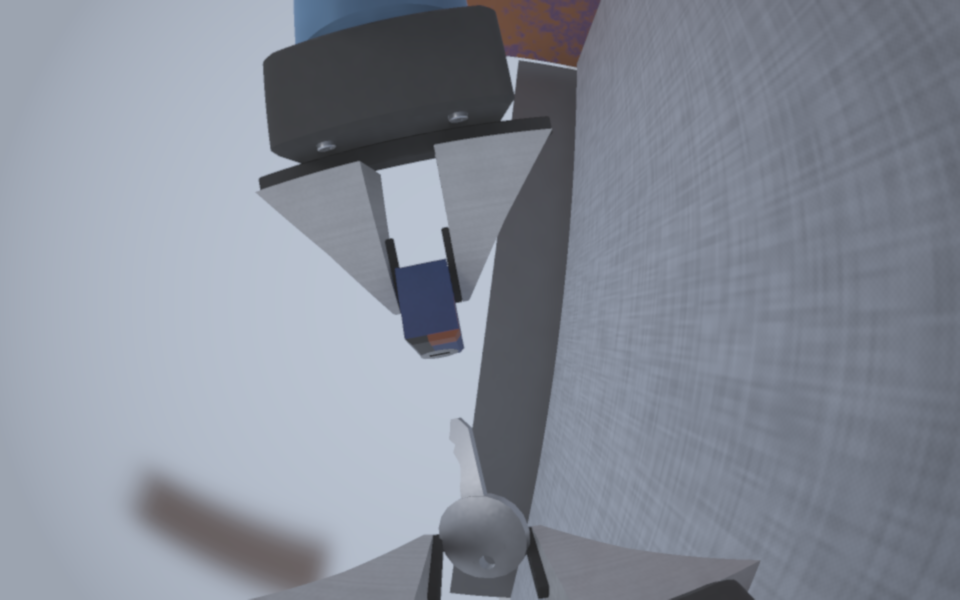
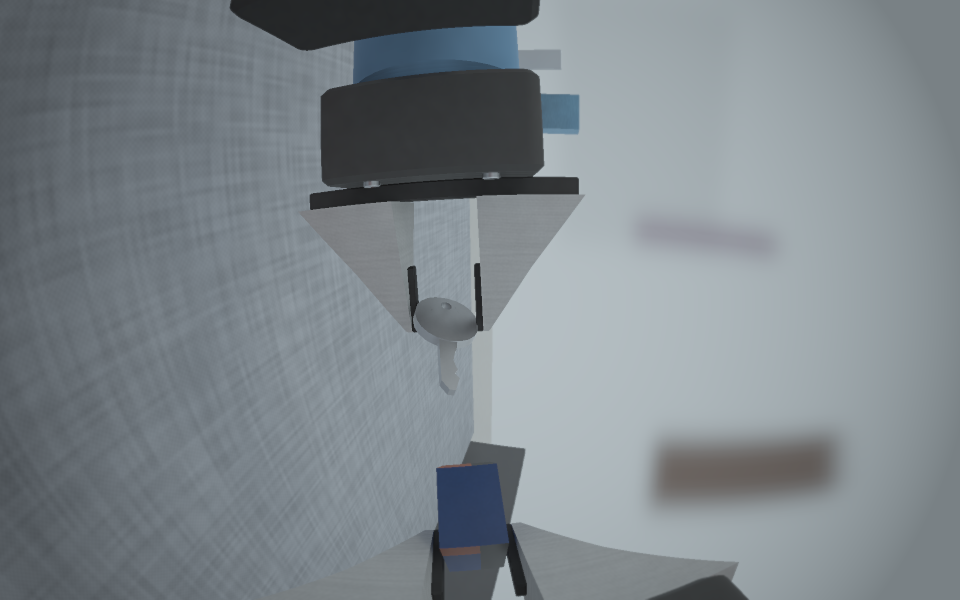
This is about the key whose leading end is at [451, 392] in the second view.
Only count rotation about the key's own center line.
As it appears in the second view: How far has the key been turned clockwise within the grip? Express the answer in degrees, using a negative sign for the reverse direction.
22
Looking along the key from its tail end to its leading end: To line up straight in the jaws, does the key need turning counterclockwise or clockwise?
Clockwise
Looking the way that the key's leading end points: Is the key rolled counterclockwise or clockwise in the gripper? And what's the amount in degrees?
Counterclockwise, 22 degrees
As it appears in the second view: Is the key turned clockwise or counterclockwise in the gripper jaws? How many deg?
Clockwise, 22 degrees
